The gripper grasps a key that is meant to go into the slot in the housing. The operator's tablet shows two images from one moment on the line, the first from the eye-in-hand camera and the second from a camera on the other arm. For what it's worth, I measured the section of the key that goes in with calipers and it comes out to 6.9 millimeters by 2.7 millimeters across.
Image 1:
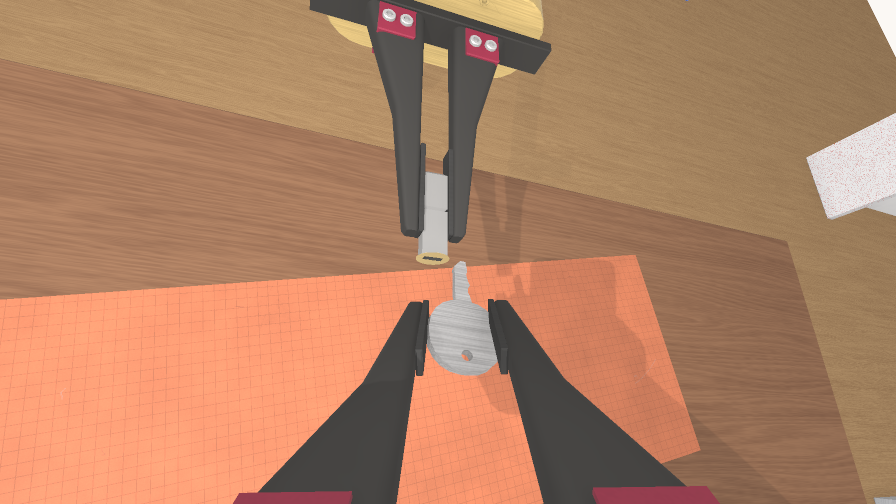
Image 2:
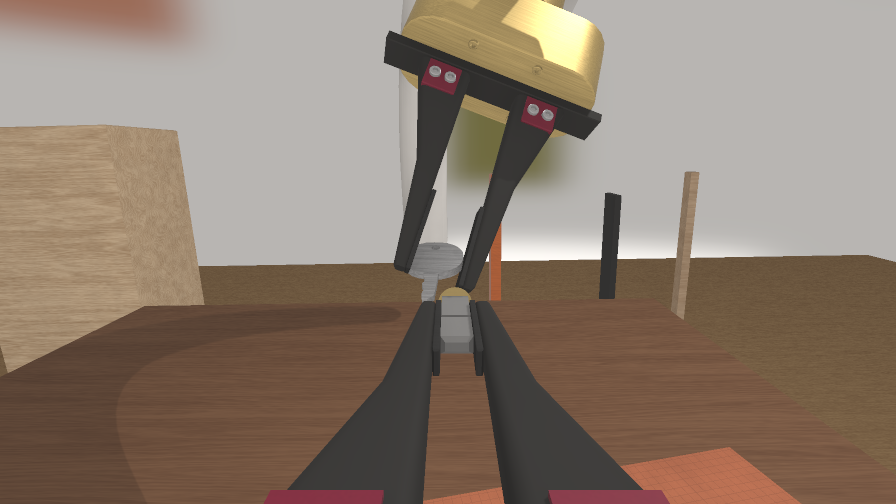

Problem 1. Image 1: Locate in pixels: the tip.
(461, 263)

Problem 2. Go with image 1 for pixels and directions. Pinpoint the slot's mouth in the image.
(432, 258)

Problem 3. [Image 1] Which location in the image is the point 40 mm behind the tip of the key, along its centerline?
(465, 358)

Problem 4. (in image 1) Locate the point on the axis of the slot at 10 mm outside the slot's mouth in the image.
(432, 283)

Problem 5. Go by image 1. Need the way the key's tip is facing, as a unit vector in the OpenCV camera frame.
[-0.01, -0.77, 0.64]

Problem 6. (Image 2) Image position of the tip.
(424, 301)

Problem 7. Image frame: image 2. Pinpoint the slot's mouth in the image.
(455, 303)

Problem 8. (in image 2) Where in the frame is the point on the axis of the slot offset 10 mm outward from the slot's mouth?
(454, 294)

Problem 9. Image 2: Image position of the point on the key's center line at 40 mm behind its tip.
(435, 250)

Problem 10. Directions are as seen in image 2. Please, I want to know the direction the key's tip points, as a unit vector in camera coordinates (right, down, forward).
[-0.09, 0.50, -0.86]

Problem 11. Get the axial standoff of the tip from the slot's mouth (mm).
0.6 mm

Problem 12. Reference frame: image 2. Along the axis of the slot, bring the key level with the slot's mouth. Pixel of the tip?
(424, 302)

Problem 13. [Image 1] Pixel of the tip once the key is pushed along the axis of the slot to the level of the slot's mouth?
(461, 262)

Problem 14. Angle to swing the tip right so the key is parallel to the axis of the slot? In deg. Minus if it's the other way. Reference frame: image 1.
+1

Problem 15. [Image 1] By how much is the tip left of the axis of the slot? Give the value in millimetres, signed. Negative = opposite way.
-11.2

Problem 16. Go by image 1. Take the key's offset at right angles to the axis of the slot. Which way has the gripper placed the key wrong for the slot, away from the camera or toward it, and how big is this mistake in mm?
Away from the camera, 3.6 mm.

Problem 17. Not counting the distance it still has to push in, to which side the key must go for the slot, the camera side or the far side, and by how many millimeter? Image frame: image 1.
To the camera side, 3.6 mm.

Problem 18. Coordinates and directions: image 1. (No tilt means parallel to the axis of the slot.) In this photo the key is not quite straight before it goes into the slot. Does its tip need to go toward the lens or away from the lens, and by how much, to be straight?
Toward the lens, 17°

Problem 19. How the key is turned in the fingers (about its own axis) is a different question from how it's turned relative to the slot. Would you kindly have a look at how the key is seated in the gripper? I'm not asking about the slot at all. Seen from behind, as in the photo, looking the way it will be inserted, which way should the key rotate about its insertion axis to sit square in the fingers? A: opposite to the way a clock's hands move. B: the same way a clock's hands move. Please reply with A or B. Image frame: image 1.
A

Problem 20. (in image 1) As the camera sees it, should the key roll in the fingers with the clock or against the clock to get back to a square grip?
against the clock
